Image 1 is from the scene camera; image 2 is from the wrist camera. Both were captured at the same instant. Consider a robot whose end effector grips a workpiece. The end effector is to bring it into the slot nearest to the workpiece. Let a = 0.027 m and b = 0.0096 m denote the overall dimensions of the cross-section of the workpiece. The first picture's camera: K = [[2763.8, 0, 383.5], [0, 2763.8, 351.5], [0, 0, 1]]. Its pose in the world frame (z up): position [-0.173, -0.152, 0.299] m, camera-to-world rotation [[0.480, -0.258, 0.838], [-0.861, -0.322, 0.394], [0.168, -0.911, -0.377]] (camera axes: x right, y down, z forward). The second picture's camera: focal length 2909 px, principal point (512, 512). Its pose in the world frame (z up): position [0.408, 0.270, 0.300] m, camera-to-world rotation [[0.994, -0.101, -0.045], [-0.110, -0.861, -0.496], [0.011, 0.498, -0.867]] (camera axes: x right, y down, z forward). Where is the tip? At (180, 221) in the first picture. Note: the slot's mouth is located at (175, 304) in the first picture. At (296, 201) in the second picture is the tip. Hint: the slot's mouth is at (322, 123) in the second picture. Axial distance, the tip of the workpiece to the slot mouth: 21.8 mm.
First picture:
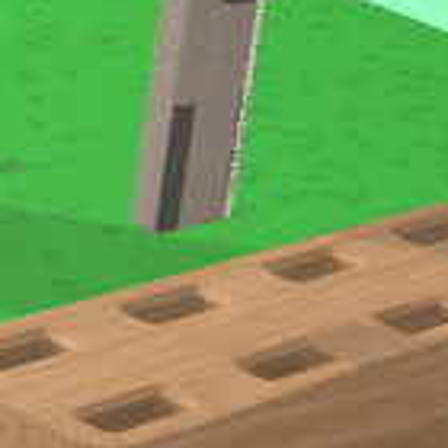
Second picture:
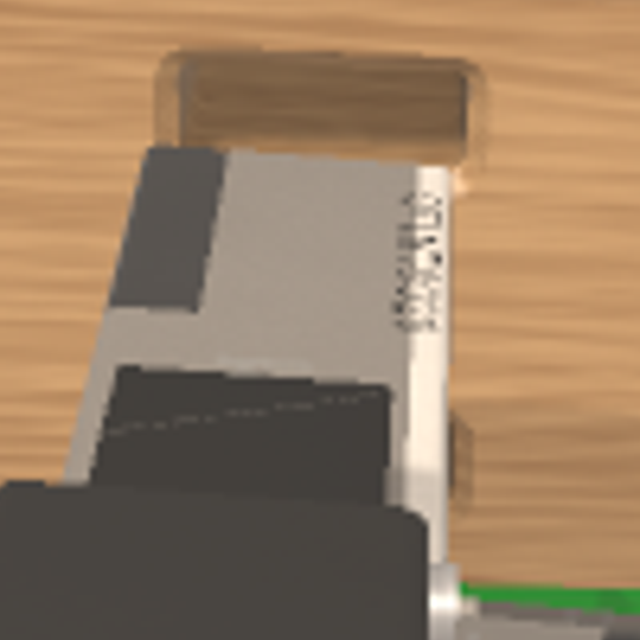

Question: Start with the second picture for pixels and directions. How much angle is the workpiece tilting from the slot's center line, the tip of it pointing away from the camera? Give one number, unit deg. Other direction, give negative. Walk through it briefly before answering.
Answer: Tip at (296, 201)
30 mm back along its center line: (276, 355)
If it were straight, that would be at (276, 355)
The difference has a component of 0.0 px away from the camera
At about 11.27 px/mm, that's 0.0 / 11.27 = 0.0 mm
Its rear end leans asin(0.0 / 30) = 0° that way
Final answer: 0

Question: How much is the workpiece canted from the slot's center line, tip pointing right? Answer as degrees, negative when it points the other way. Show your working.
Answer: Tip at (296, 201)
30 mm back along its center line: (276, 355)
If it were straight, that would be at (276, 355)
The difference has a component of 0.0 px right
At about 12.69 px/mm, that's 0.0 / 12.69 = 0.0 mm
Its rear end leans asin(0.0 / 30) = 0° that way
Final answer: 0

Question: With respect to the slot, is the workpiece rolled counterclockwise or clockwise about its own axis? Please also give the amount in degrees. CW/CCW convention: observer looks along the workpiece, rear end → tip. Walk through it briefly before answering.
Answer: Across its tip, its midline runs from (153, 190) to (438, 212)
Matched to the slot, that would run from (153, 196) to (439, 206)
So it's rolled about 2° clockwise
Final answer: 2 degrees clockwise

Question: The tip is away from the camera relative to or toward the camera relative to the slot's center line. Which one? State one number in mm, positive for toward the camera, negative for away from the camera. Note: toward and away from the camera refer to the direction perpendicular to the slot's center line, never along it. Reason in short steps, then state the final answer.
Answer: The second picture: tip at (296, 201), slot at (322, 123)
The first picture: tip at (180, 221), slot at (175, 304)
Let g be the gap along the axis, d the offset away from the second picture's camera, and s the offset to the right in the second picture
s ≈ -1.4 mm
In the second picture it looks 7.1 mm out along the axis: 0.38 g + 0.92 d + 0.01 s = 7.1
In the first picture it looks 20.2 mm out along the axis: 0.93 g - 0.26 d + 0.26 s = 20.2
Solving: g = 21.8 mm, d = -1.3 mm
Final answer: 1.3
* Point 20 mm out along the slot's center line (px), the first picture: (186, 229)
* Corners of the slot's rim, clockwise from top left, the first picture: (122, 307), (197, 286), (227, 300), (153, 322)
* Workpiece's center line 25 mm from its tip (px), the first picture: (194, 125)
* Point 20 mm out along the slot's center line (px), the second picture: (311, 209)
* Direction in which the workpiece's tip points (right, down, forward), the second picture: [-0.01, -0.50, 0.87]
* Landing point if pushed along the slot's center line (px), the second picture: (308, 108)
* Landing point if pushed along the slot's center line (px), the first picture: (167, 303)
